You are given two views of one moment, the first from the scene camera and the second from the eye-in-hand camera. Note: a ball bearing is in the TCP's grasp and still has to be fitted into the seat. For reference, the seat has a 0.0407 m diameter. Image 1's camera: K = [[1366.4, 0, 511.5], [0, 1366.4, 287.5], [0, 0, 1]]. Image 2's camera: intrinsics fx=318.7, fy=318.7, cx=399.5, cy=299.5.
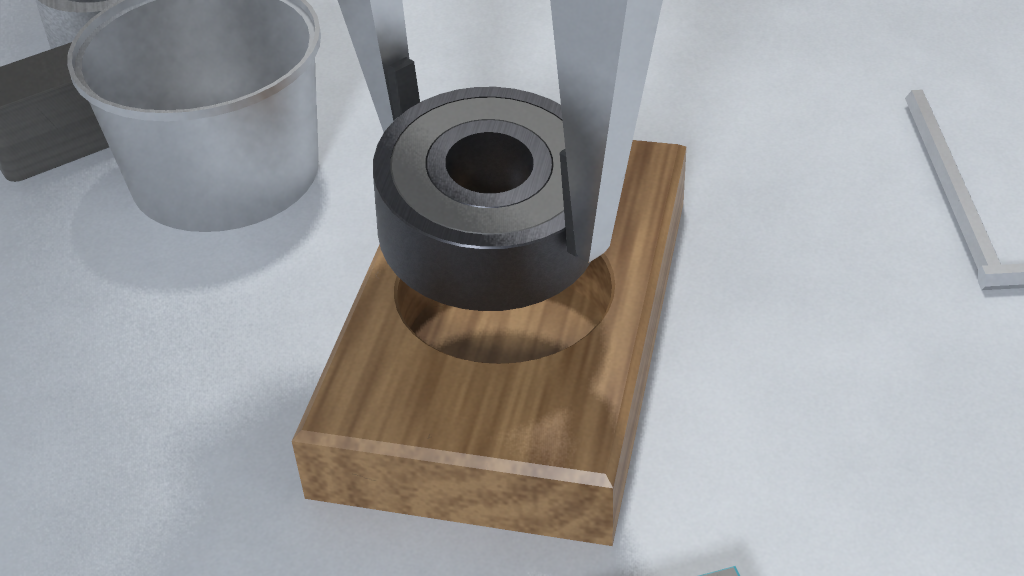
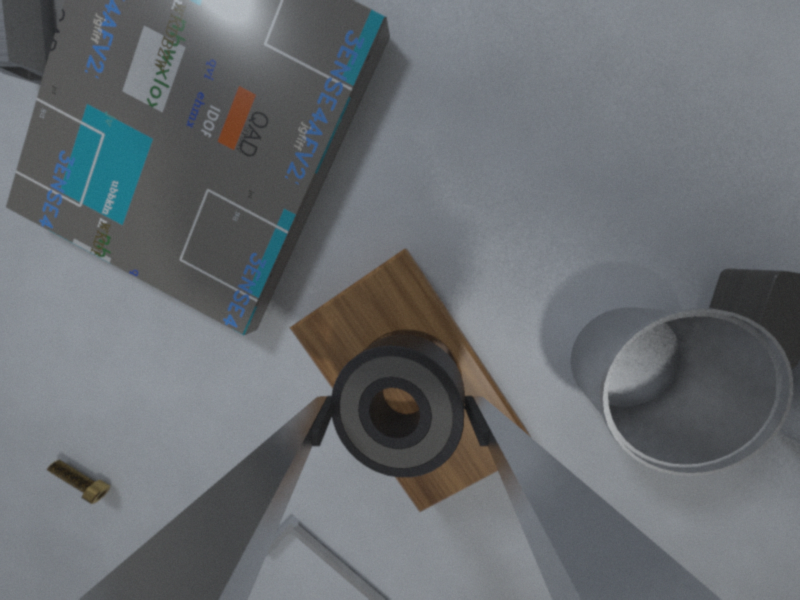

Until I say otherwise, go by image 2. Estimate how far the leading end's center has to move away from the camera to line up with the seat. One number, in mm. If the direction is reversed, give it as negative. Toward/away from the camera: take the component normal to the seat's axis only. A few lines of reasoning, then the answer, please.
Image 2: leading end at (404, 392), seat at (408, 381)
Image 1: leading end at (488, 226), seat at (504, 284)
Let g be the gap along the axis, d the offset away from image 2's camera, and s the offset to the right in image 2
s ≈ -0.5 mm
In image 2 it looks 3.6 mm out along the axis: 0.38 g + 0.92 d = 3.6
In image 1 it looks 10.6 mm out along the axis: 0.74 g + 0.36 d + 0.57 s = 10.6
Solving: g = 16.0 mm, d = -2.7 mm
Final answer: 2.7

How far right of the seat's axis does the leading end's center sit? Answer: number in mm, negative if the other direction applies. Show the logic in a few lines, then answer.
Leading end at (404, 392), seat at (408, 381)
Gap along the axis ≈ 16.1 mm
Pushed straight in, it lands at (407, 374)
Its miss has a component of 1.3 px left
Scale that way ≈ 2.57 px/mm
Offset = 1.3 / 2.57 = 0.5 mm
Final answer: -0.5

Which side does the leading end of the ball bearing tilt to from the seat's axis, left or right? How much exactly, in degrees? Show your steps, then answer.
Leading end at (404, 392)
10 mm back along its center line: (398, 404)
If it were straight, that would be at (402, 405)
The difference has a component of 4.2 px left
At about 3.25 px/mm, that's 4.2 / 3.25 = 1.3 mm
Its rear end leans asin(1.3 / 10) = 7° that way, so its leading end points right
Final answer: 7 deg right

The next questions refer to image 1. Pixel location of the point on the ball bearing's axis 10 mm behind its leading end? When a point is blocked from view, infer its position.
(489, 186)

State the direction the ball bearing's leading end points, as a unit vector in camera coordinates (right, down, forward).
[-0.02, 0.66, 0.76]

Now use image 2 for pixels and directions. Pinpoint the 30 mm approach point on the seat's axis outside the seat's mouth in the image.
(401, 421)

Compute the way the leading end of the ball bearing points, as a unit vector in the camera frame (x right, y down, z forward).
[0.21, -0.10, 0.97]

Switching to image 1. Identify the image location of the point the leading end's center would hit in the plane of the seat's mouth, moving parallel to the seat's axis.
(493, 291)
